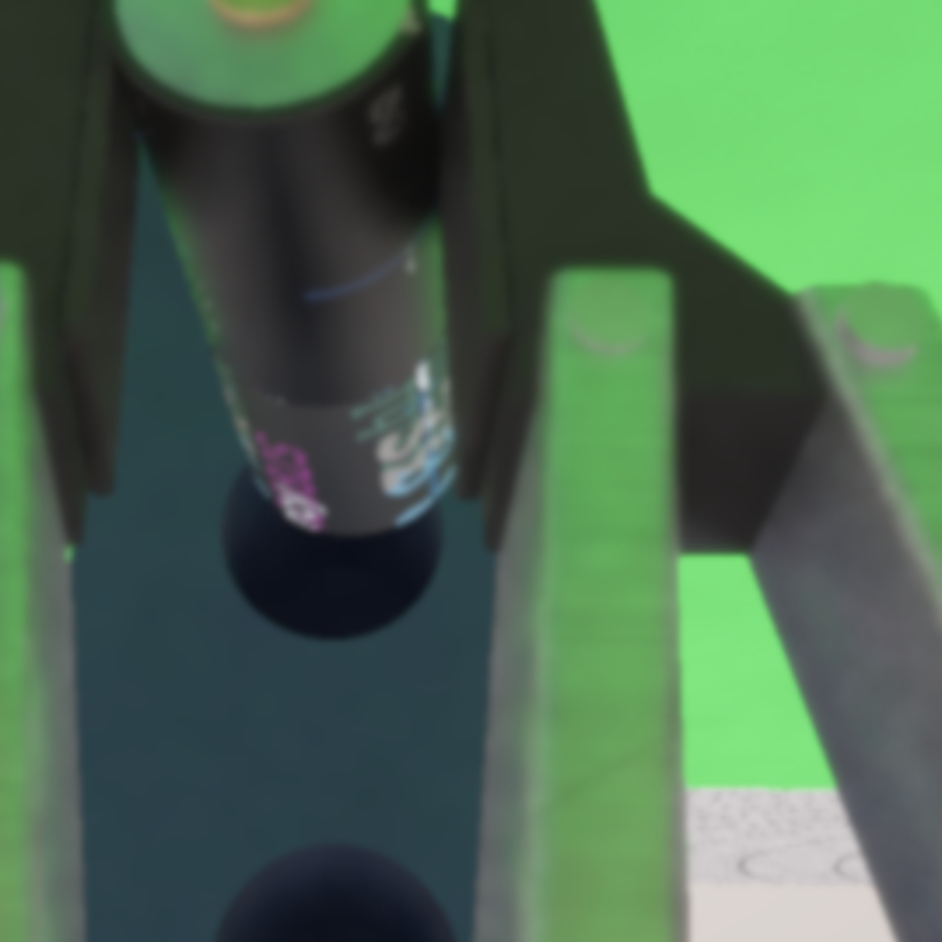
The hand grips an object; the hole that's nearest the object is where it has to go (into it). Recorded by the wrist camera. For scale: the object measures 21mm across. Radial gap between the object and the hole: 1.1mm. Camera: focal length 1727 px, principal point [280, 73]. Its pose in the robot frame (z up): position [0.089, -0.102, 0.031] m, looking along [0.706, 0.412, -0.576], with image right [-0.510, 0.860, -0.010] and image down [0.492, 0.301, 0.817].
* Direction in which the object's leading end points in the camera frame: [0.12, 0.57, 0.81]
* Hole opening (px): [331, 528]
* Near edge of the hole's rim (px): [335, 640]
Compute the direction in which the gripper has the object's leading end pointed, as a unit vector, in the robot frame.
[0.79, 0.61, 0.00]
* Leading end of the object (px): [353, 430]
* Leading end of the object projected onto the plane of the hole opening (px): [355, 498]
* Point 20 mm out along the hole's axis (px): [328, 452]
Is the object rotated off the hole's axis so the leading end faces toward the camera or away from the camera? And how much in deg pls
0°
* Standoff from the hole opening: 0.0175 m
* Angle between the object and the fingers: 85°
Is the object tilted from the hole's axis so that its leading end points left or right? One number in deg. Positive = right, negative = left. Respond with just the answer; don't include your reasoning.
4
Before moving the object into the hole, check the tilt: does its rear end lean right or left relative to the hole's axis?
Left
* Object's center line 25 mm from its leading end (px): [329, 310]
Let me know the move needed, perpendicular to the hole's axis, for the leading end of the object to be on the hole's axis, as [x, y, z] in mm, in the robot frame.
[1.3, -2.0, 3.3]
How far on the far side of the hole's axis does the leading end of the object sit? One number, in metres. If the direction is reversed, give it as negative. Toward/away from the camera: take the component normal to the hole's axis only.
0.0032
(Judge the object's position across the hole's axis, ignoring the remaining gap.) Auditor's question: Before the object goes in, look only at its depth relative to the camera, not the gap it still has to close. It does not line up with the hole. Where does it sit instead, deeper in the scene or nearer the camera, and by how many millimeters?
Deeper in the scene, 3.2 mm
